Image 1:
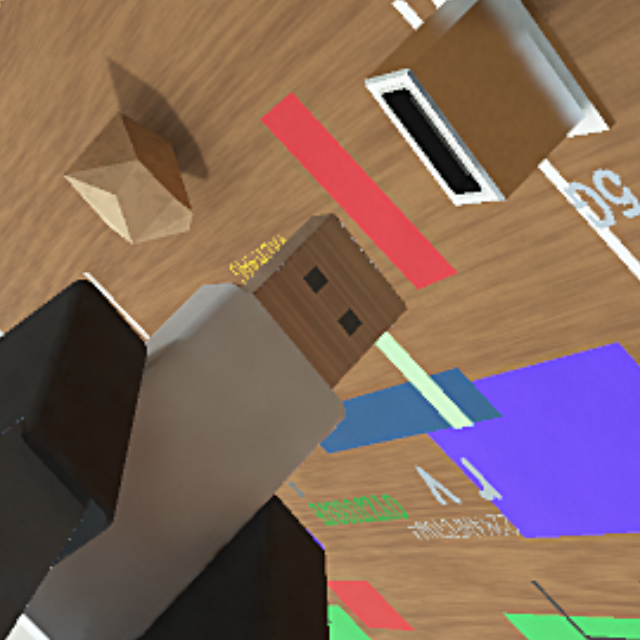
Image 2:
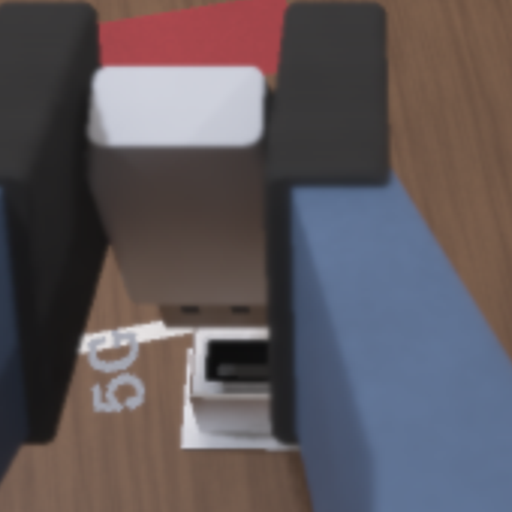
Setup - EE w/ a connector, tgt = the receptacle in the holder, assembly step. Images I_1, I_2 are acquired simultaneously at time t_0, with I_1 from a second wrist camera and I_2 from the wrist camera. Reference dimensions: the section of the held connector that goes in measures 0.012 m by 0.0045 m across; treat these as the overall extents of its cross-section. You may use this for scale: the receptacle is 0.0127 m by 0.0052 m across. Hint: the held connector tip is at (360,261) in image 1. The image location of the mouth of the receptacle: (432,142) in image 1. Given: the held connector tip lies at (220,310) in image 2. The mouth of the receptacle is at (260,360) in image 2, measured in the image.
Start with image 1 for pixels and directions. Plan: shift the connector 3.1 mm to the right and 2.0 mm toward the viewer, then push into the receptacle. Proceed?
Not yet. That move goes the wrong way. Shift the connector 3.1 mm to the left and 2.0 mm toward the viewer. Then push it straight in.
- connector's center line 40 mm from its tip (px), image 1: (65,566)
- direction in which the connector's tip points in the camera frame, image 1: [0.66, -0.69, 0.31]
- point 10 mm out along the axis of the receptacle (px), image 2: (254,329)
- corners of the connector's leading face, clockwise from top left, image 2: (167,290), (276,290), (275,329), (164,329)
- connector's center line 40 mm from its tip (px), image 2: (183,137)
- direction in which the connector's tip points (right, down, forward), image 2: [0.00, 0.53, 0.85]
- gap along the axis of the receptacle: 13.1 mm
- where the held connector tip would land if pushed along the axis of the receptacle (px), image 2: (230,352)
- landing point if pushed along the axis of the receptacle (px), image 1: (447,171)

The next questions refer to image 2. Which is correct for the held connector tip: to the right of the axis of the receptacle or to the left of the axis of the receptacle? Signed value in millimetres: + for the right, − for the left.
-3.2
